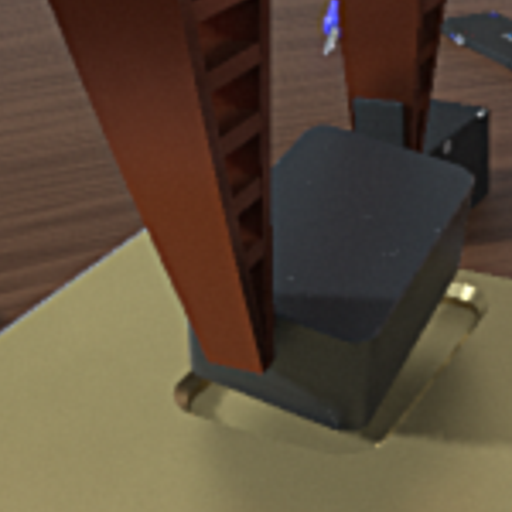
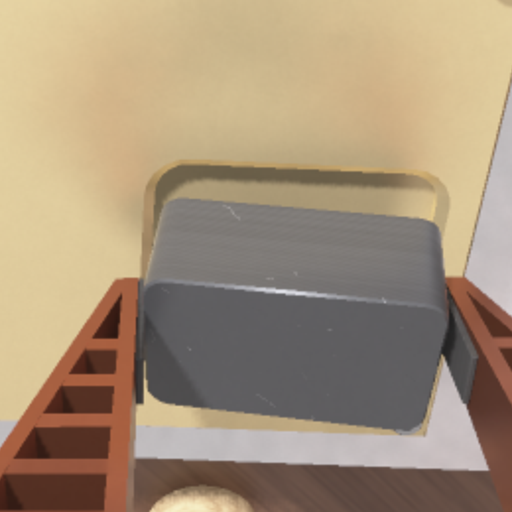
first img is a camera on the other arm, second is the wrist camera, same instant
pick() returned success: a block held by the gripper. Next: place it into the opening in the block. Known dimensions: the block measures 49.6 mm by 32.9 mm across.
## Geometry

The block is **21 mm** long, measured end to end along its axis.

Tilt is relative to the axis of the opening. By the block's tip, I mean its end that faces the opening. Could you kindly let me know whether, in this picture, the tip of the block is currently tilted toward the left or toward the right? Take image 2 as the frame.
The tip is tilted toward the right.
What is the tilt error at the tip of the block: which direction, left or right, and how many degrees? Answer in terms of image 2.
Right, 11°
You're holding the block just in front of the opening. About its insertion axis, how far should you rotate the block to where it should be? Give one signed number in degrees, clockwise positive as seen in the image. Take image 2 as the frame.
+3°
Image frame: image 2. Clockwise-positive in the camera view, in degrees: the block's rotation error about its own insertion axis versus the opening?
-3°
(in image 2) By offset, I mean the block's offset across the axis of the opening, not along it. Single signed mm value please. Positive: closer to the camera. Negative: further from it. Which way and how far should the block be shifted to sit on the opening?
-1.0
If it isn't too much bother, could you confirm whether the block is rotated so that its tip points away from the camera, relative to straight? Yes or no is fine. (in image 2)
No
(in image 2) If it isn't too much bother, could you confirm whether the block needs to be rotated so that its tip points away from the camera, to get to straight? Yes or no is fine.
Yes
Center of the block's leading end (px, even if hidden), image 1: (331,312)
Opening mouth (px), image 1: (338,345)
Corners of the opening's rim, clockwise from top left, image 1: (170,400), (321,261), (488,295), (363,454)
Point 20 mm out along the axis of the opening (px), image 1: (331,245)
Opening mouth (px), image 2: (289,257)
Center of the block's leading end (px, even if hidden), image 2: (293,272)
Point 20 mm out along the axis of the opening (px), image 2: (302,319)
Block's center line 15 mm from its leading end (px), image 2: (289,333)
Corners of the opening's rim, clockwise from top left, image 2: (156,167), (445,180), (410,339), (147,328)
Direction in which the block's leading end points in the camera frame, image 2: [0.15, -0.64, 0.75]
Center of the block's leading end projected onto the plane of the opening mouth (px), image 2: (289,253)
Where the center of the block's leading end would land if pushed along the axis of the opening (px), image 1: (333,344)
